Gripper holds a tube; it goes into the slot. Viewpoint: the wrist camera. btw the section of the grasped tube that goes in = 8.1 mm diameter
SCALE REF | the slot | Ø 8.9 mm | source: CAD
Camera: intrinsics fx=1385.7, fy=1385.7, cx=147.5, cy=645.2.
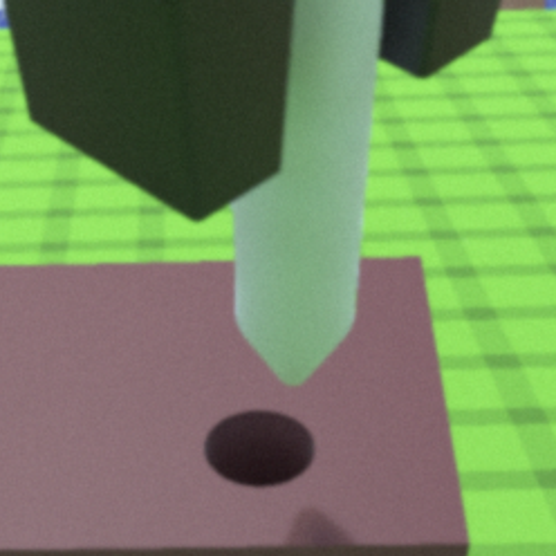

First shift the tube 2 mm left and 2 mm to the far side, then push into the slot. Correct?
Not yet. Tilt the tube's tail end 13 deg to the far side, pivoting on its tip. Then make that move, and push it straight in.

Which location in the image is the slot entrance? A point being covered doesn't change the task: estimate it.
(259, 447)

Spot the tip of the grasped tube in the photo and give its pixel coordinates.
(293, 374)

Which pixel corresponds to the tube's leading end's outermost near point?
(292, 385)

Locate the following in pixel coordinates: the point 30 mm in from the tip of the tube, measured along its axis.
(302, 39)

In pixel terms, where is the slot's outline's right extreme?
(315, 449)

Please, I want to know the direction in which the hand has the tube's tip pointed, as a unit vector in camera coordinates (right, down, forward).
[0.08, 0.43, 0.90]

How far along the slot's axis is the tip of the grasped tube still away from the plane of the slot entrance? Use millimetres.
9 mm

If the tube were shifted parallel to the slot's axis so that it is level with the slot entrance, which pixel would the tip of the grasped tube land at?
(288, 462)

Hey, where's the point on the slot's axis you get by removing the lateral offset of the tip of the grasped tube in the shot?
(262, 359)
